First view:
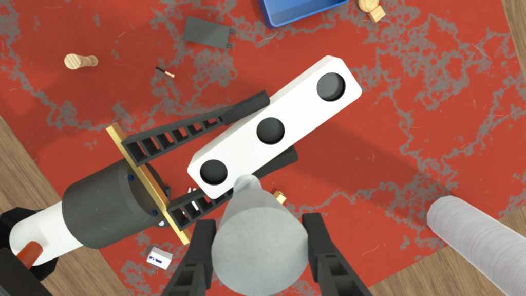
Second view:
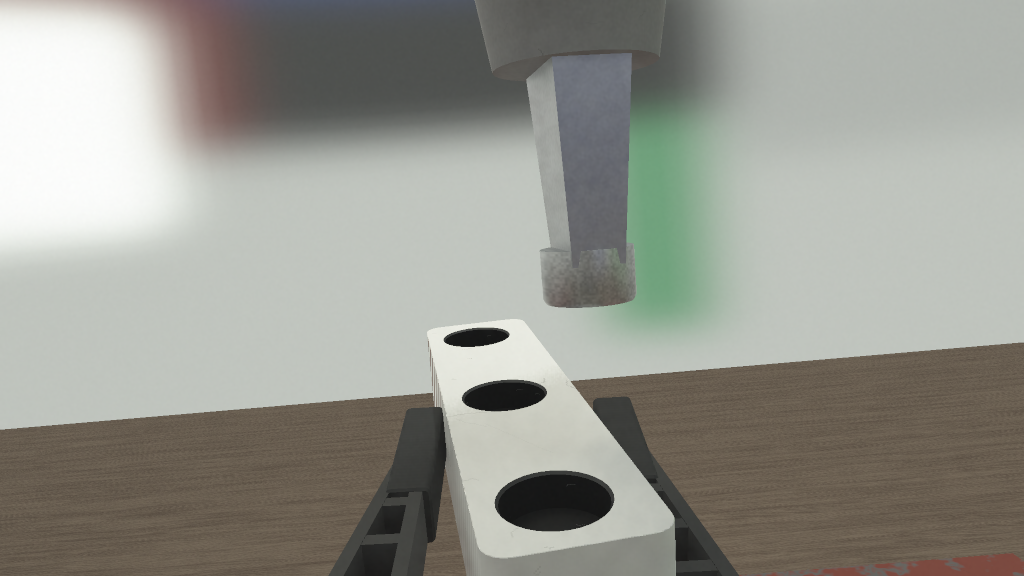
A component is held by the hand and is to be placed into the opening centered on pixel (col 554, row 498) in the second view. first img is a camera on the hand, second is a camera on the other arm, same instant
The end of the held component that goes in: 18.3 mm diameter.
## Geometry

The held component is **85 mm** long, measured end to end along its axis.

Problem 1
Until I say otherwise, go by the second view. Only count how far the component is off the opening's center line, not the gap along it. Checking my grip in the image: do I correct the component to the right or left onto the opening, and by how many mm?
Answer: Left, 8.7 mm

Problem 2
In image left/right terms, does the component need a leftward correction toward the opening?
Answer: Yes

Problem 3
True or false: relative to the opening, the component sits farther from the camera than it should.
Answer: True

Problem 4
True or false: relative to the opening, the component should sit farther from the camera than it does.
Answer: False

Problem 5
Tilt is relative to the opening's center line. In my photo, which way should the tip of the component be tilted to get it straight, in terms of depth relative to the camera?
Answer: Away from the camera

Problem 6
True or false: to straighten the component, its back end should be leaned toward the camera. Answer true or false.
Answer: true
